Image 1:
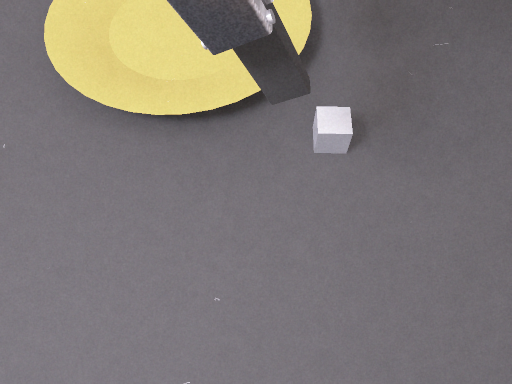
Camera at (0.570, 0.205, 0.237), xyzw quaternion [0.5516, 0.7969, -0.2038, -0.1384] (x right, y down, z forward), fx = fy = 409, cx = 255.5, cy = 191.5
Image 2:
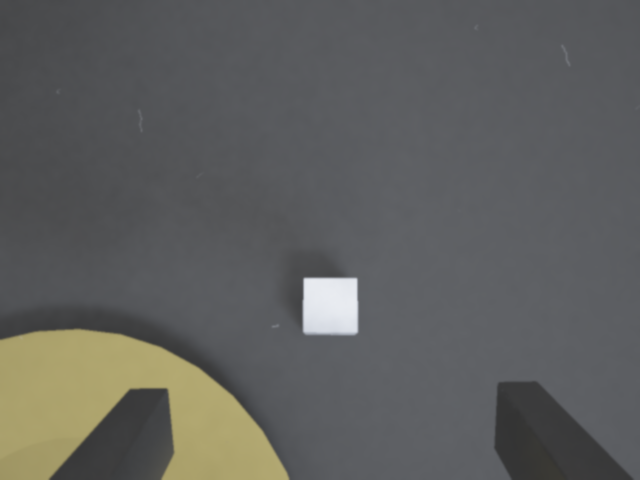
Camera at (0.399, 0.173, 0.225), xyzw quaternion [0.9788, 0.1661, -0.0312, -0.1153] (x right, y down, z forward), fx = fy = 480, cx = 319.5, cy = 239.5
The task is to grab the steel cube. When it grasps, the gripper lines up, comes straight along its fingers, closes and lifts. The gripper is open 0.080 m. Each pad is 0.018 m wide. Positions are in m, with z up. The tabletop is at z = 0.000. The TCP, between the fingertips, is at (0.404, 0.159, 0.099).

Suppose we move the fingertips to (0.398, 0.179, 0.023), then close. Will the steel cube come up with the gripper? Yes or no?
No

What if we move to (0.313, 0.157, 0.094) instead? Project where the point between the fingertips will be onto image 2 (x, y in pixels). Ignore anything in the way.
(17, 304)

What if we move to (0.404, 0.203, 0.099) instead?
(386, 255)

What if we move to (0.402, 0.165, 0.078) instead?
(329, 386)

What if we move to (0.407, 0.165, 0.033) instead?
(342, 383)

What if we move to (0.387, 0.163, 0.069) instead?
(284, 374)

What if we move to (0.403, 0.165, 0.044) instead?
(334, 380)

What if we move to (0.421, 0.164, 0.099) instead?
(403, 420)

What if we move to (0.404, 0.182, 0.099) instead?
(362, 328)
